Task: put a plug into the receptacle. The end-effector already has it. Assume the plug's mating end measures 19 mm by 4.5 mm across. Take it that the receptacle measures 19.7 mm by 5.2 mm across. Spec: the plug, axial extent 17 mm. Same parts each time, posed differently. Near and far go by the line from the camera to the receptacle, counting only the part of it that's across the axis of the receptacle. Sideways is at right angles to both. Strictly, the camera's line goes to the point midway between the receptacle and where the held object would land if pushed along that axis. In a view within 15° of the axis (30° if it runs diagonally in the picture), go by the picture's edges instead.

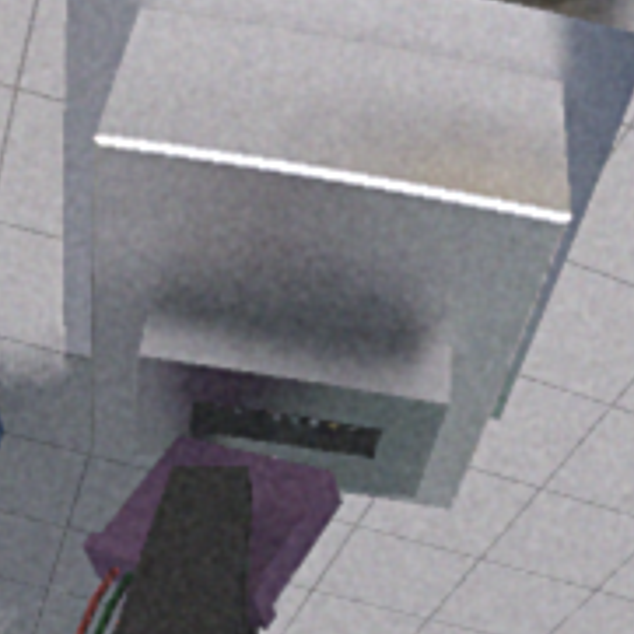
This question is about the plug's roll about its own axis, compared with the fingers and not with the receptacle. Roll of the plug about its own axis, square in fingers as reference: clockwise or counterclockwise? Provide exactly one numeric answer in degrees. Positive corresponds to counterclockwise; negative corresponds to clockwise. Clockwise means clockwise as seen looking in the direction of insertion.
13

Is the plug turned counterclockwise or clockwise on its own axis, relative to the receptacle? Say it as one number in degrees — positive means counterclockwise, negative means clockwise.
23

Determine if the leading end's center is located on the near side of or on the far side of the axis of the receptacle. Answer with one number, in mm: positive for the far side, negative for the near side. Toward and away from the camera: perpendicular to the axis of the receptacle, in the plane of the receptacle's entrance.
1.7

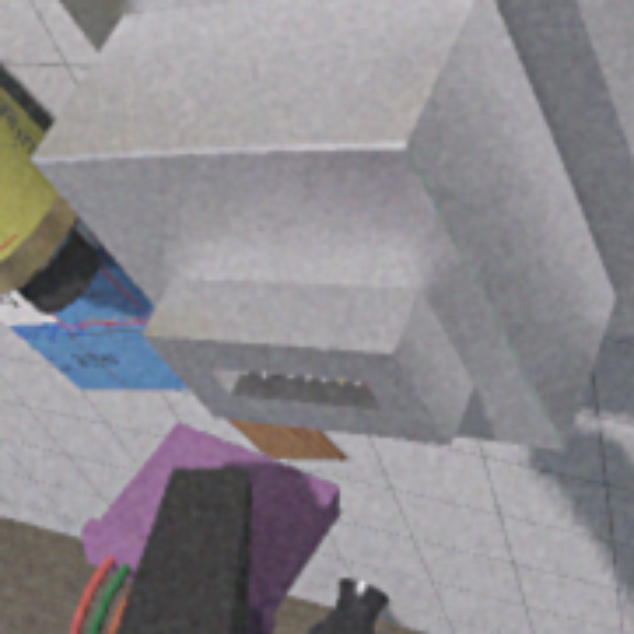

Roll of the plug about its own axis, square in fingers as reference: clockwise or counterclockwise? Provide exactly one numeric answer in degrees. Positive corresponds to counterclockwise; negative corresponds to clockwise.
0

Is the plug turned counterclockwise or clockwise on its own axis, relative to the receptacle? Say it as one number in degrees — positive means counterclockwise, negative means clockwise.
-18

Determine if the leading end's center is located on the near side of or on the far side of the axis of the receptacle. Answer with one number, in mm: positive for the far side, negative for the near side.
0.2

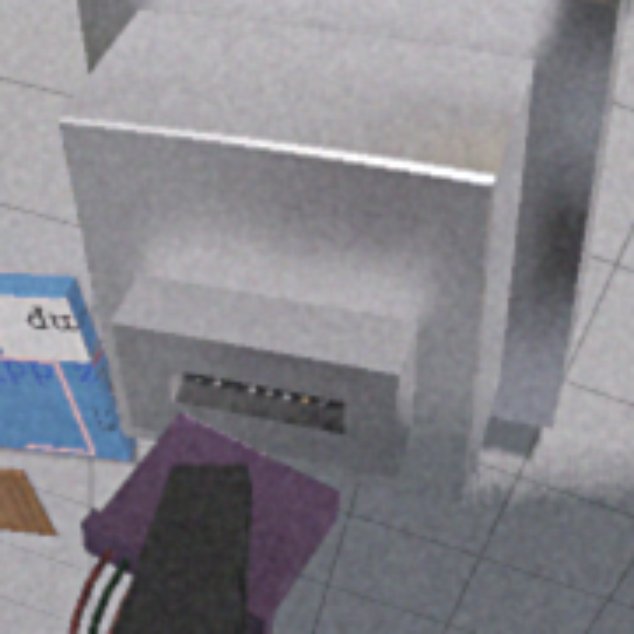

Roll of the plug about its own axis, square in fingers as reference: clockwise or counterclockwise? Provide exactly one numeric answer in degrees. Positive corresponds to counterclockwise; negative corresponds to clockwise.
-8

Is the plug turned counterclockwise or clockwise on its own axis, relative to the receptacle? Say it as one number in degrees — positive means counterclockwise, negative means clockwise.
-8

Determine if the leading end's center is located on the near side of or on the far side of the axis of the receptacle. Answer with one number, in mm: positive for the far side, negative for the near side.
-1.1

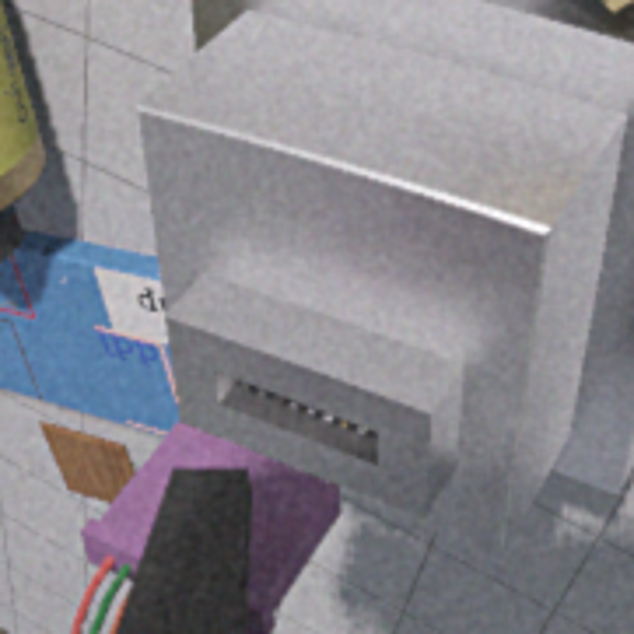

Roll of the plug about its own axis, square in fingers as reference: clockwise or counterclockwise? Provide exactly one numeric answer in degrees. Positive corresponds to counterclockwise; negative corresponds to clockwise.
0

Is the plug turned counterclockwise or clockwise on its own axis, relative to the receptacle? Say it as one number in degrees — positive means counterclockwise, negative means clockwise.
0

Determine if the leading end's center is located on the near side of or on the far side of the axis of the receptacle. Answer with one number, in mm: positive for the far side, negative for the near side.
0.0

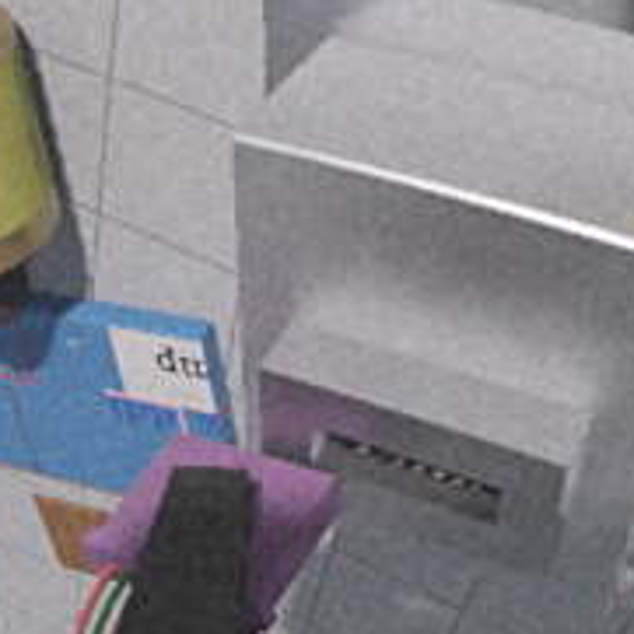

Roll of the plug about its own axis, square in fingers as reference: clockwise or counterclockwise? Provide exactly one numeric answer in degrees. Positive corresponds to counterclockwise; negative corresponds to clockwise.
8

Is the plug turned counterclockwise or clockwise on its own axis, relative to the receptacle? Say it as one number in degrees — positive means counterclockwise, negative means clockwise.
8

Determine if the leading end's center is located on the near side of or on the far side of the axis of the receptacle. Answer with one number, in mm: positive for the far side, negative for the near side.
9.7

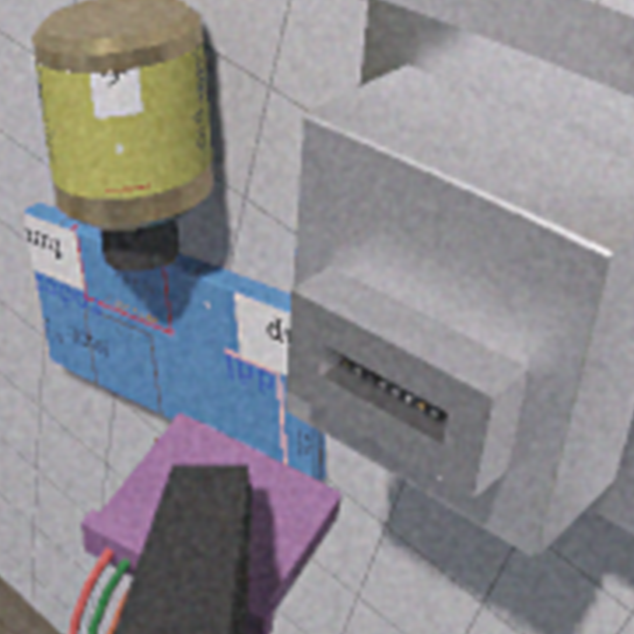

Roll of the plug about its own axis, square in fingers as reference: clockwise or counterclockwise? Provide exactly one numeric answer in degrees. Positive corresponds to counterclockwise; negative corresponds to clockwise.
-7

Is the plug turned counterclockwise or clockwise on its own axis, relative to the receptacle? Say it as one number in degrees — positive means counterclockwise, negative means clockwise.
-7

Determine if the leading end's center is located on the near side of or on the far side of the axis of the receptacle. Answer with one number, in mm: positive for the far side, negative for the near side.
-14.1

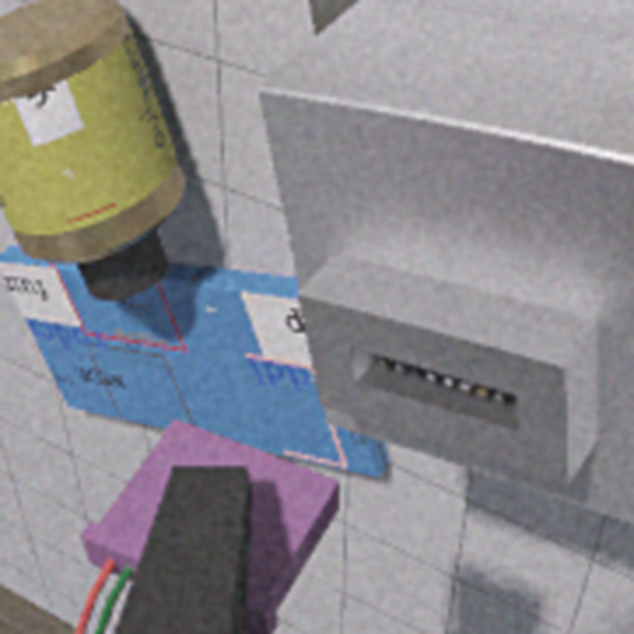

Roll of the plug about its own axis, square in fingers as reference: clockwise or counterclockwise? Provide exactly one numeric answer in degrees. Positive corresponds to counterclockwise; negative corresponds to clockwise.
0

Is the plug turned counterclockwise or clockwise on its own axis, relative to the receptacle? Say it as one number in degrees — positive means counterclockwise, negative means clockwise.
-9

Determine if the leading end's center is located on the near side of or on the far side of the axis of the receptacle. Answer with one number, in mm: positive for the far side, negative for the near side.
6.4
